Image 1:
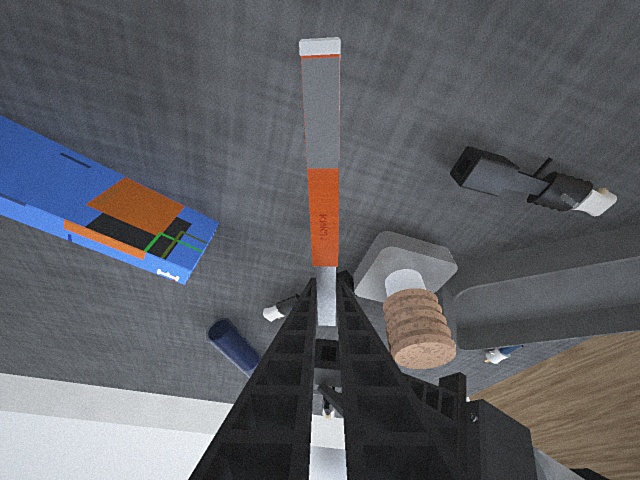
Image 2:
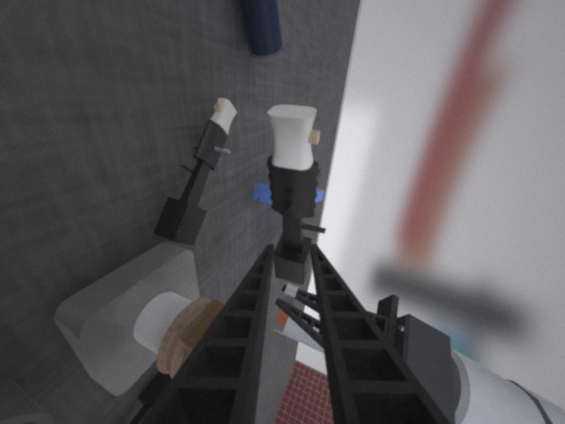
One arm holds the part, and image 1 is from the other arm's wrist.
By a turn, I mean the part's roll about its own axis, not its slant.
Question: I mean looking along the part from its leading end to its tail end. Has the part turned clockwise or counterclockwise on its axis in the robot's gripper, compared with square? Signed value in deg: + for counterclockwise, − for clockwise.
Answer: 18
